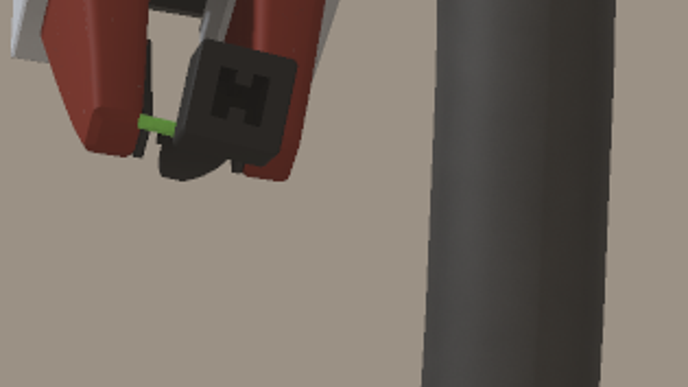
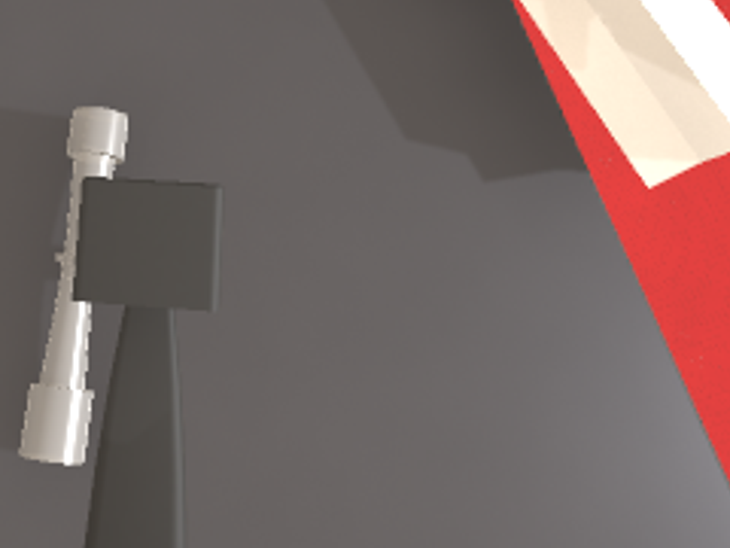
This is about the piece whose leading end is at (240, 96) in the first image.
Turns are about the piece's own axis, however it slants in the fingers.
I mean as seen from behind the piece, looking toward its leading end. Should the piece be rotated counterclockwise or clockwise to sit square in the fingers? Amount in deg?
Clockwise, 5°

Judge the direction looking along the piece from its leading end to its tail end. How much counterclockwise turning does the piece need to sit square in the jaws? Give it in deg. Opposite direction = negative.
5

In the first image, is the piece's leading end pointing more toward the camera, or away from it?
Toward

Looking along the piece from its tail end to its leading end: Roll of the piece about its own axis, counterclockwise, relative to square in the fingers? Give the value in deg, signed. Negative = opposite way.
5
